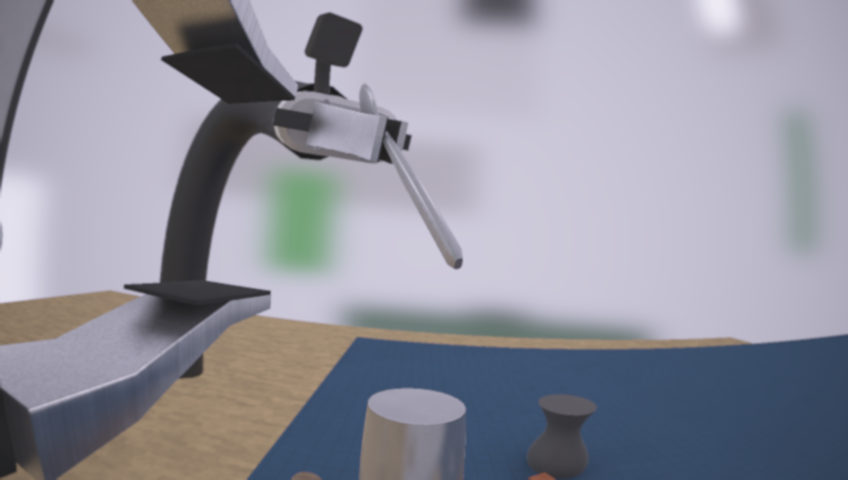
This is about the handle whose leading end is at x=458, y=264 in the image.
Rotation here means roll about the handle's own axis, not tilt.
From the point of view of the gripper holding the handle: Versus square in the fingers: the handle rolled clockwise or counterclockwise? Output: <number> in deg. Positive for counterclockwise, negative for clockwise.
-20

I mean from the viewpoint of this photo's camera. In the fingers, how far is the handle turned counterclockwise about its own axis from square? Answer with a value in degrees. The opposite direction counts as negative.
20
